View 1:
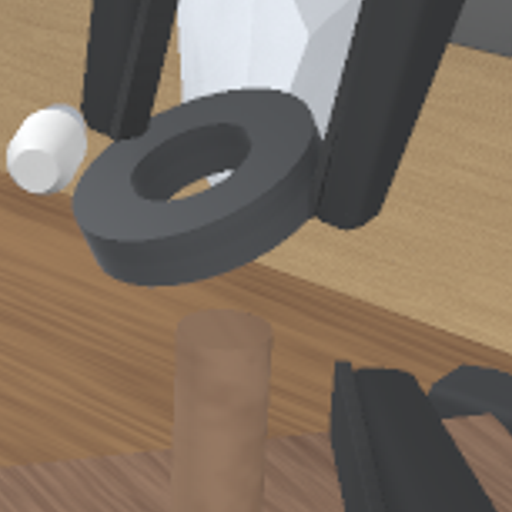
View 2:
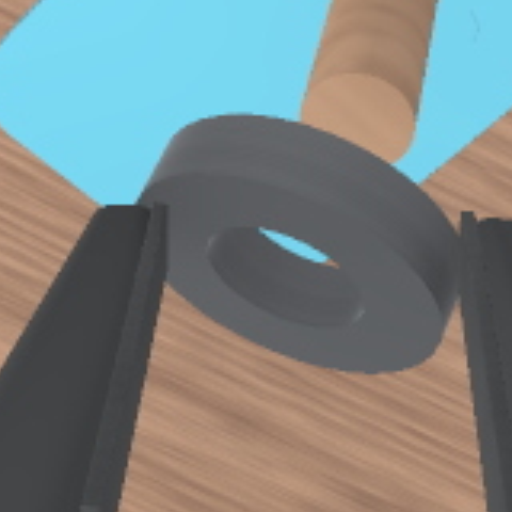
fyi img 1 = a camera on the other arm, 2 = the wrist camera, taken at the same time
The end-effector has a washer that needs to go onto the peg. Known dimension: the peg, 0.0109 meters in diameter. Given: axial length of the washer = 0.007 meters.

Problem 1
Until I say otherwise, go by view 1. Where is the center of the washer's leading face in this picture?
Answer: x=211, y=208
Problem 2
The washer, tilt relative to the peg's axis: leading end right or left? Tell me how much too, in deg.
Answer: right, 22.6°
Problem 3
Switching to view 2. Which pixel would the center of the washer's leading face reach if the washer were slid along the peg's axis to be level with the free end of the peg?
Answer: x=335, y=127
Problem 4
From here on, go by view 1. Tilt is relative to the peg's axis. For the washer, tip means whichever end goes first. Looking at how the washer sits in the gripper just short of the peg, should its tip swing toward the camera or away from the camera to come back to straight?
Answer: Its tip should swing 11.1° toward the camera.
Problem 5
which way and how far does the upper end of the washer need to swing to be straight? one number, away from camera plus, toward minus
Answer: +11.1°
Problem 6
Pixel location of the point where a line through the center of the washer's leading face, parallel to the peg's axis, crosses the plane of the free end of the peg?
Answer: x=206, y=326
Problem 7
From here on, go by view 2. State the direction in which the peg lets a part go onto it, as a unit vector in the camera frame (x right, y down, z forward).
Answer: [0.16, -0.54, 0.83]
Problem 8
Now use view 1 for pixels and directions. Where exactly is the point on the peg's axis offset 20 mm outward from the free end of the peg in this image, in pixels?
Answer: x=232, y=165
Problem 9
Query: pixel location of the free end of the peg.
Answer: x=224, y=329
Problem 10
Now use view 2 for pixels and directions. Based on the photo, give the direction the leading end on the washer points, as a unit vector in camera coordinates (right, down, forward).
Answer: [0.38, -0.76, 0.53]
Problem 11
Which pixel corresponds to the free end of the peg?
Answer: x=356, y=123
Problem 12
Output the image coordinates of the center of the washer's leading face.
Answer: x=313, y=218
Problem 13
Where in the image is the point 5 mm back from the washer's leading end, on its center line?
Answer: x=291, y=264
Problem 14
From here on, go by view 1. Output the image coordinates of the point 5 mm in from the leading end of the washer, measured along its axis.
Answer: x=195, y=172
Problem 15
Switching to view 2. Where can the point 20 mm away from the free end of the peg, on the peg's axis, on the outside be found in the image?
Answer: x=327, y=252
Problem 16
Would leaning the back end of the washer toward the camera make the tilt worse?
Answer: No
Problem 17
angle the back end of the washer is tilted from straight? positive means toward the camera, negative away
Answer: -23.1°
